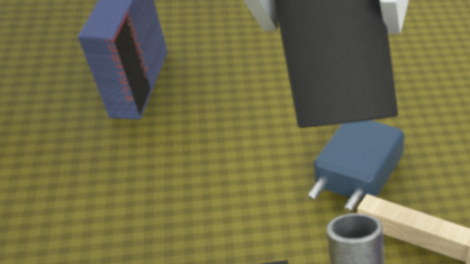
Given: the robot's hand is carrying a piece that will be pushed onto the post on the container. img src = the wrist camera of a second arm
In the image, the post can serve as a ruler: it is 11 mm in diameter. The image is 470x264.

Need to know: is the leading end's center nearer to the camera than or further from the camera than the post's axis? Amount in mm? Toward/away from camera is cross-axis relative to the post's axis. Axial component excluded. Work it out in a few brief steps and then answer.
Leading end at (348, 122), post at (354, 226)
Gap along the axis ≈ 21.2 mm
Pushed straight on, it lands at (356, 229)
Its miss has a component of 2.8 px nearer to the camera
Scale that way ≈ 2.62 px/mm
Offset = 2.8 / 2.62 = 1.1 mm
=> Nearer, 1.1 mm
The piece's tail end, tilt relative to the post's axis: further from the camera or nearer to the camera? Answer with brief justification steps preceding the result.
If it were straight, the piece would be seen about 69° from end-on
It's seen about 89° from end-on
Its tail end leans 89 - 69 = 20° further from the camera, so its leading end points nearer to the camera
=> Further
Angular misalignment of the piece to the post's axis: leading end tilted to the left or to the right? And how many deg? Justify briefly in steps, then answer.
Leading end at (348, 122)
10 mm back along its center line: (338, 59)
If it were straight, that would be at (344, 61)
The difference has a component of 5.0 px to the left
At about 6.15 px/mm, that's 5.0 / 6.15 = 0.8 mm
Its tail end leans asin(0.8 / 10) = 5° that way, so its leading end points to the right
=> Right, 5°
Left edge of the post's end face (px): (326, 228)
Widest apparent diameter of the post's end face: 56 px
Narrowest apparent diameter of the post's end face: 28 px
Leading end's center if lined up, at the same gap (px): (346, 119)
